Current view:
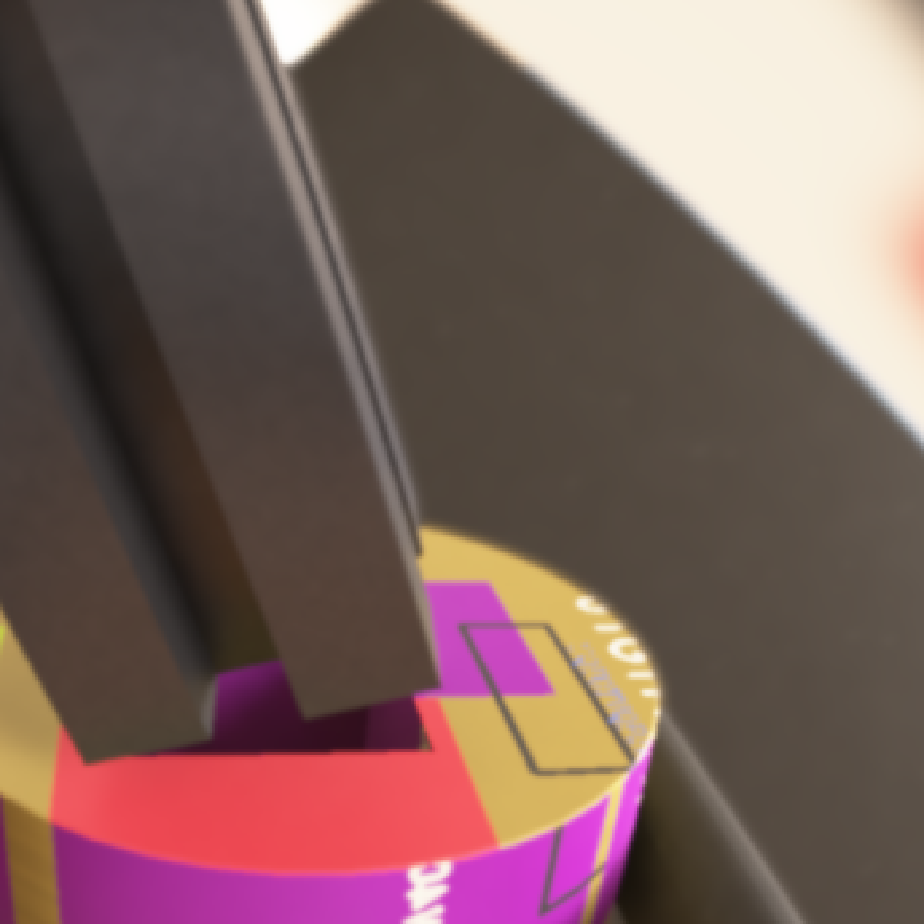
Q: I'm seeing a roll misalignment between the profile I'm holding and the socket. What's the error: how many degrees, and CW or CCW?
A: 8° CW

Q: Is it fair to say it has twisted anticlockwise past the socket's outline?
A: No

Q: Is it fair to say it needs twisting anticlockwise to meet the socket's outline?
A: Yes

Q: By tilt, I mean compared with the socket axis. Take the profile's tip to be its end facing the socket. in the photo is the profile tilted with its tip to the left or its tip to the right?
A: right

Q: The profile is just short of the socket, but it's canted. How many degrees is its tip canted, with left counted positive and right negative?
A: -20°

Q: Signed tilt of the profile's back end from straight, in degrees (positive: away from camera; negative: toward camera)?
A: -9°

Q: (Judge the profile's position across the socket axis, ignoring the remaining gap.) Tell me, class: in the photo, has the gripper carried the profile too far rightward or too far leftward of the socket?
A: It has carried it too far rightward.

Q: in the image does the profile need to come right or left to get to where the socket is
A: left

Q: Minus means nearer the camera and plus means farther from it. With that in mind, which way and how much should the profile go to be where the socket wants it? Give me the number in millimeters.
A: +5.0 mm
